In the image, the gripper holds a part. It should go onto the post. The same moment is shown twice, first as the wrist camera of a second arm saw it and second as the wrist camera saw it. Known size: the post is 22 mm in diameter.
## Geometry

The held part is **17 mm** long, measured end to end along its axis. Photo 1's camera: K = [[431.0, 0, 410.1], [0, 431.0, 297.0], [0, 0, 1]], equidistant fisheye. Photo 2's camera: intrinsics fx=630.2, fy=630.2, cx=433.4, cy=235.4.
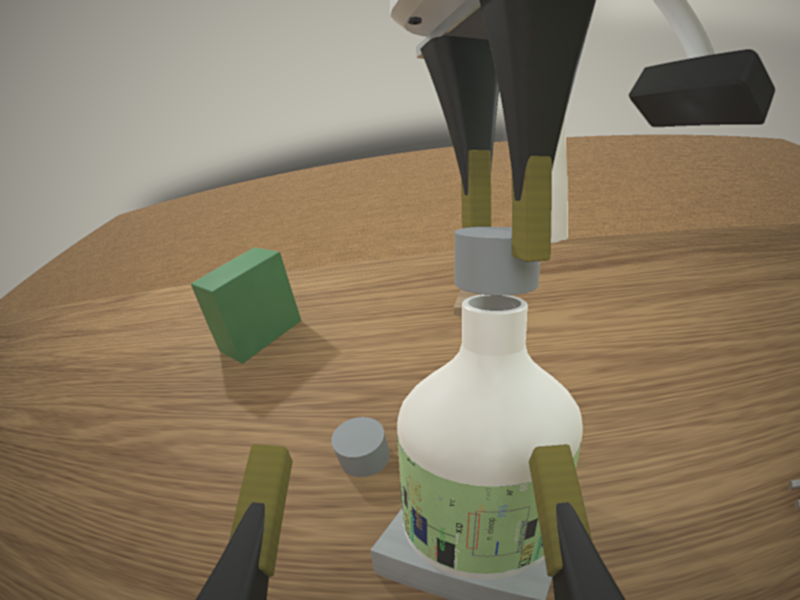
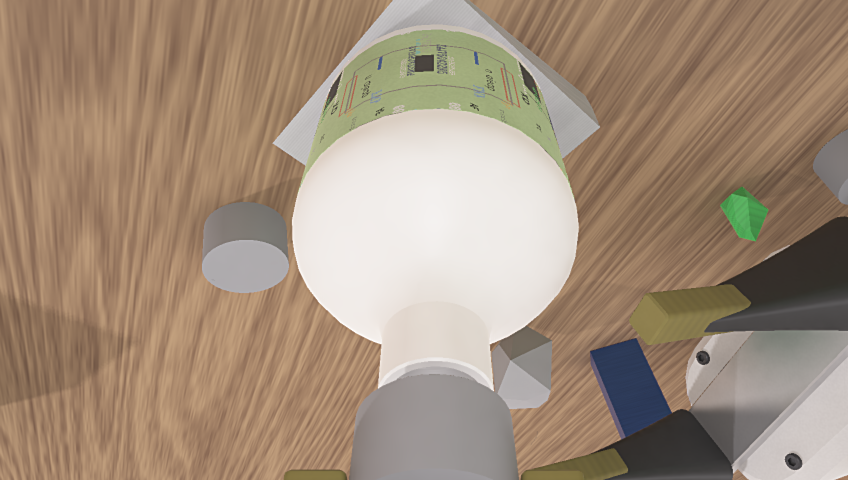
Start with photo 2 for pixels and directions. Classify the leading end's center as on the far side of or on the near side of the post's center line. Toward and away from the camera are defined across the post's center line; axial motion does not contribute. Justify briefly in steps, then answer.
Photo 2: leading end at (433, 423), post at (435, 397)
Photo 1: leading end at (496, 284), post at (494, 302)
Let g be the gap along the axis, d the offset away from photo 2's camera, and s the offset to the right in photo 2
s ≈ -0.4 mm
In photo 2 it looks 4.5 mm out along the axis: 0.8 g + 0.6 d = 4.5
In photo 1 it looks 0.5 mm across the axis (right is positive): -0.89 d + 0.45 s = 0.5
Solving: g = 6.2 mm, d = -0.8 mm
So: near side

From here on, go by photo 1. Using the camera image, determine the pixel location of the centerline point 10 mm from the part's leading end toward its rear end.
(497, 254)

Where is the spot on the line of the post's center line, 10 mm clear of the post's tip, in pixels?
(495, 273)

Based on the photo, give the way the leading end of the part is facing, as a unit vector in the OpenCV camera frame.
[0.03, 0.96, 0.28]

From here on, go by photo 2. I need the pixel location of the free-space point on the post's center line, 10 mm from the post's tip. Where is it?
(435, 444)

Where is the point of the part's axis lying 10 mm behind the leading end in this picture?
(433, 474)

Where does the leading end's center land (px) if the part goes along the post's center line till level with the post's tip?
(433, 395)

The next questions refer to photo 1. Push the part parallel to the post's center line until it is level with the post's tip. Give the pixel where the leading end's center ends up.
(496, 302)

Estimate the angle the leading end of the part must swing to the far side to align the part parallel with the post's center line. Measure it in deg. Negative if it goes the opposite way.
0
